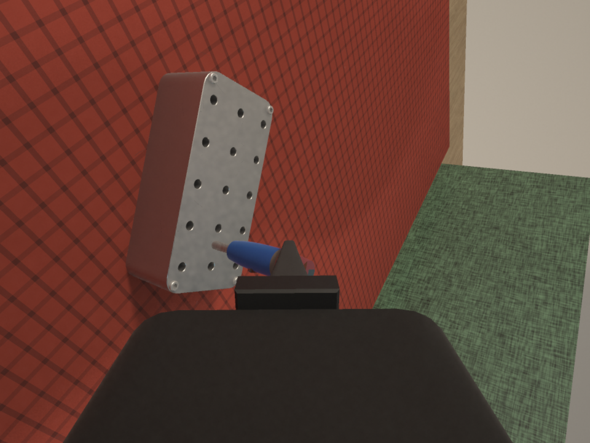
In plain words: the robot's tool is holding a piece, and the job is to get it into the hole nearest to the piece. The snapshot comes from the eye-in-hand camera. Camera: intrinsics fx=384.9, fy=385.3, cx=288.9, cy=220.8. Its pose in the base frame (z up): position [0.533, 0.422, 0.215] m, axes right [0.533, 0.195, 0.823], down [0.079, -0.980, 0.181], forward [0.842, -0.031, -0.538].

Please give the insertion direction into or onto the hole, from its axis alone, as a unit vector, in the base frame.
[0.00, 0.00, -1.00]
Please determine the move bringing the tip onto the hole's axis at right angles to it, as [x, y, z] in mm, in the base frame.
[0.3, 6.8, 0.0]
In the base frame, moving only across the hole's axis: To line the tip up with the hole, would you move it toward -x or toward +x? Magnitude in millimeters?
+x, 0.3 mm
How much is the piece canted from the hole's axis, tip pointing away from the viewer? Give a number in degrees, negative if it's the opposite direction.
5.6
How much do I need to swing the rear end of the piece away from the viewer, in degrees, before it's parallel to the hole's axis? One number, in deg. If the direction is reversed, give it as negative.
5.6
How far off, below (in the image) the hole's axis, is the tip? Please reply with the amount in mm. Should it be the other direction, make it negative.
6.7
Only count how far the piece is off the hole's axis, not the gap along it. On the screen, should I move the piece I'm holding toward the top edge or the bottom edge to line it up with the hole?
top
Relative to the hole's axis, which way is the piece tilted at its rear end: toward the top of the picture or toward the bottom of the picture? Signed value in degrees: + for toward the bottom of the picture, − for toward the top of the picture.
-0.3
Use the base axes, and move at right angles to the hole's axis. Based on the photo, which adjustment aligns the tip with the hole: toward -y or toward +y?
+y
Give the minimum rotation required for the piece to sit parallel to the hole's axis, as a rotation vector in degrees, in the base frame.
[1, 5, 0]
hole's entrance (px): [189, 225]
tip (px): [214, 244]
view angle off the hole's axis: 43.5°
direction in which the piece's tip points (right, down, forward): [-0.77, -0.15, 0.62]
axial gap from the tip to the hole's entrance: 23.0 mm
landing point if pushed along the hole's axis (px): [187, 236]
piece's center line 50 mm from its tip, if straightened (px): [286, 266]
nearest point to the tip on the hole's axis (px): [217, 233]
